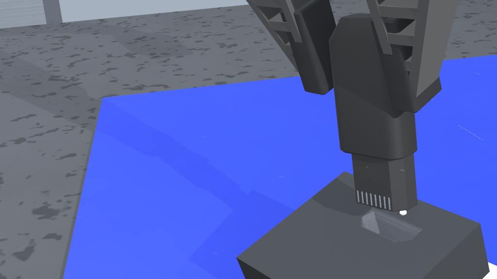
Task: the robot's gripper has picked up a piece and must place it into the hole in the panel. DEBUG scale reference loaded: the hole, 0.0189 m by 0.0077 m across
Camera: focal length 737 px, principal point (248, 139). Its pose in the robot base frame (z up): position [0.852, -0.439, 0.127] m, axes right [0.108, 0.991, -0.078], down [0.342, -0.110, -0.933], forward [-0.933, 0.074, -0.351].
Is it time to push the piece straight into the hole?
No. Tilt the piece's back end 10° left and 16° to the near side, pivoting on its tip. Twist it 5° clockwise, as seen from its back end. Move the piece 1 mm to the near side. Then slide it straight in.
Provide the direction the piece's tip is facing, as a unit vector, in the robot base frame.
[0.09, 0.05, -0.99]
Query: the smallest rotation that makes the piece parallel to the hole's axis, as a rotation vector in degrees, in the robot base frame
[12, 14, 2]
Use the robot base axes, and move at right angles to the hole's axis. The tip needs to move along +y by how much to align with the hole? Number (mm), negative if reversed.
0
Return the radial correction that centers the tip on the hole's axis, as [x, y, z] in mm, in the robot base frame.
[1.1, -0.4, -0.3]
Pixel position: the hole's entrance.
(388, 226)
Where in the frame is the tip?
(382, 203)
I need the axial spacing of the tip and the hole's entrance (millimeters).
8 mm
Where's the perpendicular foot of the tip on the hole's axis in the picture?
(382, 206)
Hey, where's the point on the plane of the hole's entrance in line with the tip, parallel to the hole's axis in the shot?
(388, 223)
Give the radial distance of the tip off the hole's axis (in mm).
1 mm
